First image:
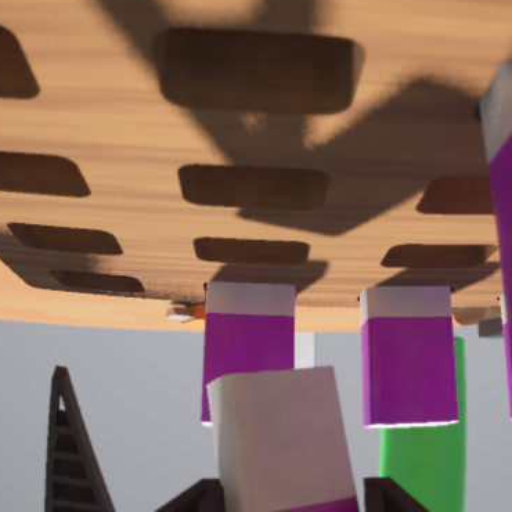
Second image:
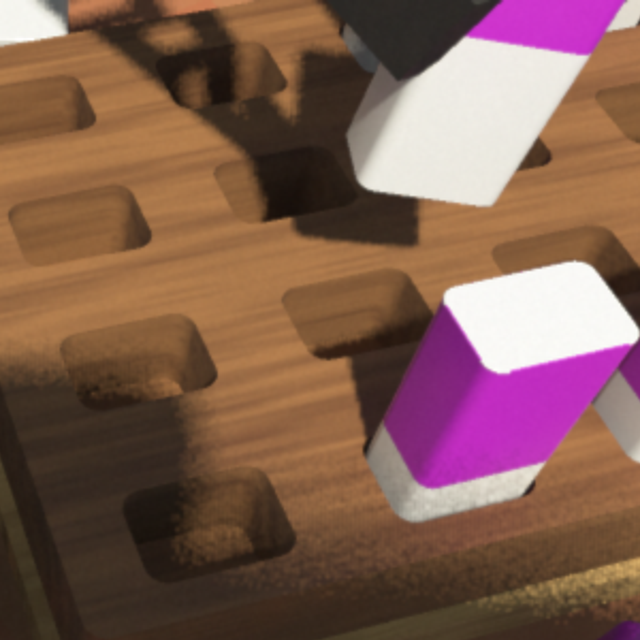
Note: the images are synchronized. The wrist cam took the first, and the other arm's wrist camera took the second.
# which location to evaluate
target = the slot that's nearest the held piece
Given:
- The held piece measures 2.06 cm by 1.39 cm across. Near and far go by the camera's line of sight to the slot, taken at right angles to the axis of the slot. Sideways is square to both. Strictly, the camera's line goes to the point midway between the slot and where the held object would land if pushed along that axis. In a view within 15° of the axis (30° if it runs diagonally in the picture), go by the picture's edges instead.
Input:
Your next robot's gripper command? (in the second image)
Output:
Tilt the held piece's rear end 7° left and 6° toward the camera, pivoting on its leading end. Twist it 17° counterclockwise, as seen from its rear end. Shift the held piece 5.7 mm toward the camera. Then guide it straight in.
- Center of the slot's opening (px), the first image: [251, 252]
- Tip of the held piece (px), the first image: [269, 376]
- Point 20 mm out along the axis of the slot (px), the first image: [248, 353]
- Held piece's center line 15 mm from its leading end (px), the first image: [282, 458]
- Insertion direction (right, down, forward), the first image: [-0.01, -0.86, 0.51]
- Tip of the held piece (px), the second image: [419, 167]
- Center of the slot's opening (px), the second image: [359, 312]
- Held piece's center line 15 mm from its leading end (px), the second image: [472, 73]
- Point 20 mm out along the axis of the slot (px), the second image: [398, 217]
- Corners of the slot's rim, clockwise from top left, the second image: [275, 291], [402, 264], [446, 334], [314, 364]
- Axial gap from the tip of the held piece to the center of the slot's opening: 24.7 mm
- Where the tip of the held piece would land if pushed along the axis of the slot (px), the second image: [370, 289]
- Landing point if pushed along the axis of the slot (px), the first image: [272, 246]
